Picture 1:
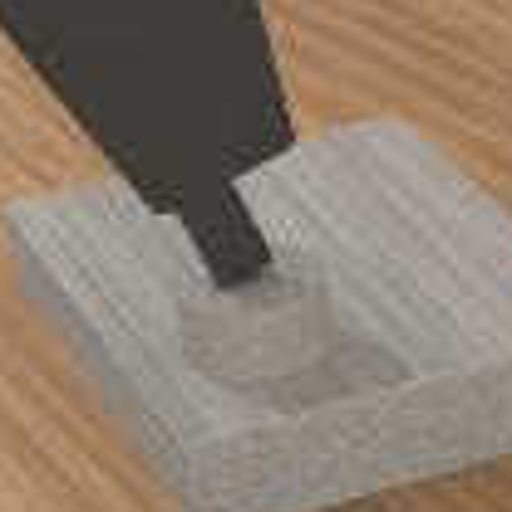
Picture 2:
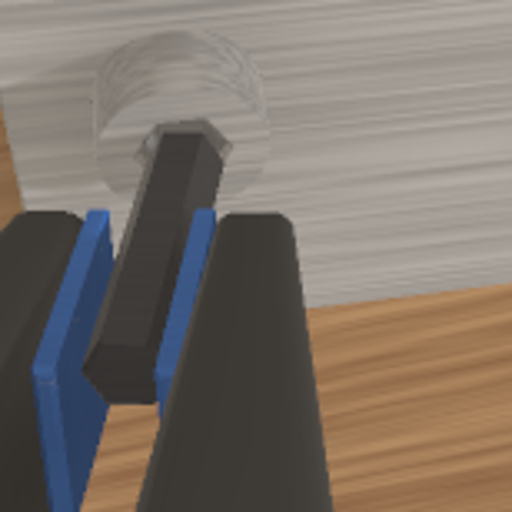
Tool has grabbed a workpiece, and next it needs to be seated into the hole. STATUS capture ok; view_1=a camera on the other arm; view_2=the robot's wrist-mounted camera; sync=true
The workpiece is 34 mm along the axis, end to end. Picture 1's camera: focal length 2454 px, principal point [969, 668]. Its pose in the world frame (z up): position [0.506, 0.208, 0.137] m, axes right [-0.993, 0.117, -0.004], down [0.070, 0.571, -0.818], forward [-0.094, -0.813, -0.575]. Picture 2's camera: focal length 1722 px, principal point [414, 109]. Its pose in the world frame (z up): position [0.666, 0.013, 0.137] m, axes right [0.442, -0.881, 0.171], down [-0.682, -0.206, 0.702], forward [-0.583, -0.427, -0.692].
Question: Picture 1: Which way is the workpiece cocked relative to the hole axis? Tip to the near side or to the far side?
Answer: Far side
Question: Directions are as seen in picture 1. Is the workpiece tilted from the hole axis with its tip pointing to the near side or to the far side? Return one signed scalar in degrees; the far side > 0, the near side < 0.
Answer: 15
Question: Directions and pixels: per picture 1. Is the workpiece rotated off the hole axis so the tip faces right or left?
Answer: Right
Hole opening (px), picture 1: [247, 276]
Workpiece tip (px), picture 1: [242, 266]
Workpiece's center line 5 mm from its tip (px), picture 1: [223, 232]
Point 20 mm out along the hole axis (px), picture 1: [213, 101]
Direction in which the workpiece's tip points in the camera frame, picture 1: [0.16, 0.58, 0.80]
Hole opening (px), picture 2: [183, 152]
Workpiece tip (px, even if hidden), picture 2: [186, 160]
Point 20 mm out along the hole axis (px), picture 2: [201, 314]
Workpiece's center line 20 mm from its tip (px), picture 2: [154, 274]
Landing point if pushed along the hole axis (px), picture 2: [184, 150]
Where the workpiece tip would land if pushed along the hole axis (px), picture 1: [244, 276]
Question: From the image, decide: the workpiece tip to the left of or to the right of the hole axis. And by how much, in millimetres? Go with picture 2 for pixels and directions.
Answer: 0.1 mm right
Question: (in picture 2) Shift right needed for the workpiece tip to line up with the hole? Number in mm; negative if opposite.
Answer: -0.1
